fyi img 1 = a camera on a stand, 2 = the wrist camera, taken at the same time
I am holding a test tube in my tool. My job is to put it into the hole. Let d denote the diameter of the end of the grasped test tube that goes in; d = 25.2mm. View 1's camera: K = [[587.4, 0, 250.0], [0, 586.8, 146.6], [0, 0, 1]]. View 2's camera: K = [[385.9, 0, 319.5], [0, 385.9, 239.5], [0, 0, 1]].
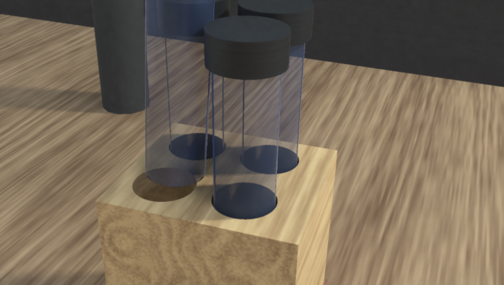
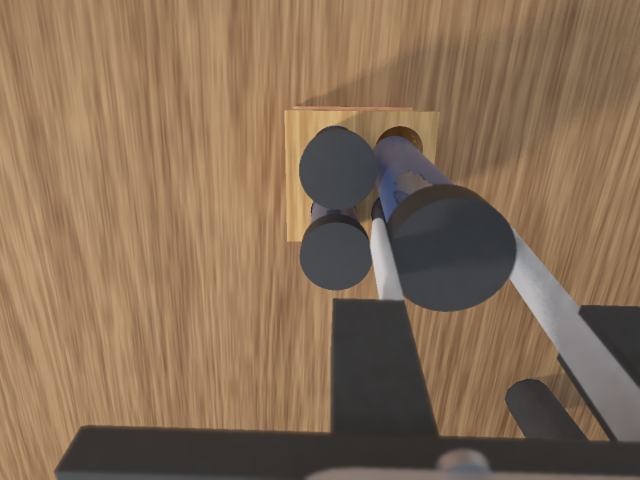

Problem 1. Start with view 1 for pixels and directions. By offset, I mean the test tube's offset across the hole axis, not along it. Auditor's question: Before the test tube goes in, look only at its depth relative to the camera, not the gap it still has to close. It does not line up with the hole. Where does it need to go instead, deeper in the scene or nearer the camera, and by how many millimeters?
Nearer the camera, 2.0 mm

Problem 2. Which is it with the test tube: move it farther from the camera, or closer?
Move it closer to the camera, 2.0 mm.

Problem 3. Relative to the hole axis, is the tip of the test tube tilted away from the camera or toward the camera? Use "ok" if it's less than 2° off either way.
ok

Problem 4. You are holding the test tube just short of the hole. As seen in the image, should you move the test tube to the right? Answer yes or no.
No

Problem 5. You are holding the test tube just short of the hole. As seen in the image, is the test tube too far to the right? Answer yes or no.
Yes

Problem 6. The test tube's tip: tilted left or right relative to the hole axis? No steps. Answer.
left

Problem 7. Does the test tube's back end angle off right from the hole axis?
yes
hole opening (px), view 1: (164, 183)
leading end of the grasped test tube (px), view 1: (175, 173)
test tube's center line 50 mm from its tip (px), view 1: (178, 60)
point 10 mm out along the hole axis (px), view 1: (163, 163)
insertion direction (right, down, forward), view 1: [-0.02, 0.88, 0.48]
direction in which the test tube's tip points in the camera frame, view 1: [-0.08, 0.89, 0.45]
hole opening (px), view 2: (398, 151)
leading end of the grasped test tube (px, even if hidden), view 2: (393, 159)
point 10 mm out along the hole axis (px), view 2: (401, 153)
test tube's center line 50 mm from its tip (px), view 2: (405, 180)
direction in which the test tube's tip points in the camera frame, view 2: [0.07, -0.38, 0.92]
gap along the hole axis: 0.36 cm
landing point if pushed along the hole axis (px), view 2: (392, 158)
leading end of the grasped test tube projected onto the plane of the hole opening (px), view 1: (175, 180)

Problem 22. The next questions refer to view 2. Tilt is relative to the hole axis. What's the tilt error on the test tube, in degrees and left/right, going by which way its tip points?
3° right

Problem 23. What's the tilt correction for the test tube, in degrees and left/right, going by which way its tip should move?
3° left

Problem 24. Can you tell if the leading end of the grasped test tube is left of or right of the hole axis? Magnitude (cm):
left, 0.33 cm

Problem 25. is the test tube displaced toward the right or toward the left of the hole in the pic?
toward the left
